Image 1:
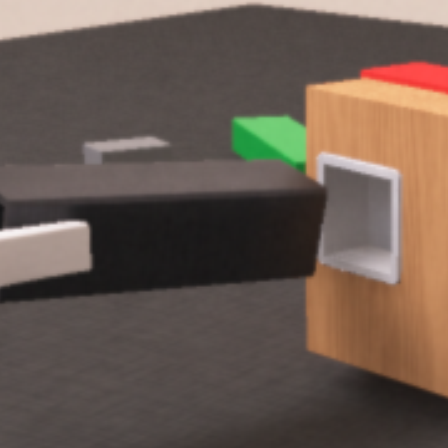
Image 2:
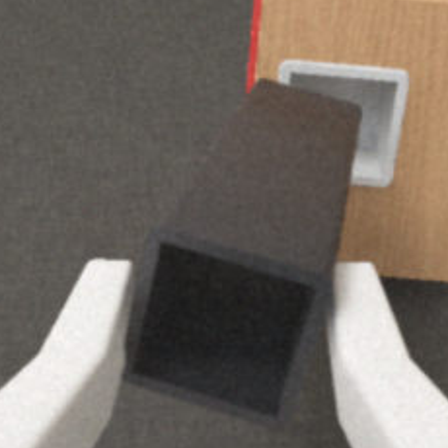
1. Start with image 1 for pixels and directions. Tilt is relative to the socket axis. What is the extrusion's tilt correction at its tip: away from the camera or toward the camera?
The tip needs 7° away from the camera.

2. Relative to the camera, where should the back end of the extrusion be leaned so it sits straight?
Toward the camera

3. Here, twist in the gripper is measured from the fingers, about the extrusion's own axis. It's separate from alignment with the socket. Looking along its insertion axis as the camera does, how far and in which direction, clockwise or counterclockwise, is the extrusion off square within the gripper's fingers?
It's 13° clockwise off square in the fingers.

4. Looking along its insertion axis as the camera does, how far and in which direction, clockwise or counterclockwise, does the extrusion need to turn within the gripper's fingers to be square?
It needs to turn 13° counterclockwise in the fingers.

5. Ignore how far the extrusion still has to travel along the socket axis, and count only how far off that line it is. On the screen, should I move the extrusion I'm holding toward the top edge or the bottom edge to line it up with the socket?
bottom

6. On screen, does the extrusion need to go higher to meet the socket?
No

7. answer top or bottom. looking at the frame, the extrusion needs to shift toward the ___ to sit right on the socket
bottom

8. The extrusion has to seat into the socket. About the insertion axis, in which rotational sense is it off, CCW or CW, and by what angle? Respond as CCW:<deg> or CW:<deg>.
CW:8

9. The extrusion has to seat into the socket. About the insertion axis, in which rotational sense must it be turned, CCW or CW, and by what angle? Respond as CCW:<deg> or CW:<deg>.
CCW:8

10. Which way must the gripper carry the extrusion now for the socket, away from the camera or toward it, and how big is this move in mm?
Toward the camera, 11.7 mm.

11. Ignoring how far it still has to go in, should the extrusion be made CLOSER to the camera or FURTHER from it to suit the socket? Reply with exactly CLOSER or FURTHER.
CLOSER

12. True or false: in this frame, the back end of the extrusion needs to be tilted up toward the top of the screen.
False

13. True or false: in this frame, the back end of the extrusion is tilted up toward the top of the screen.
True
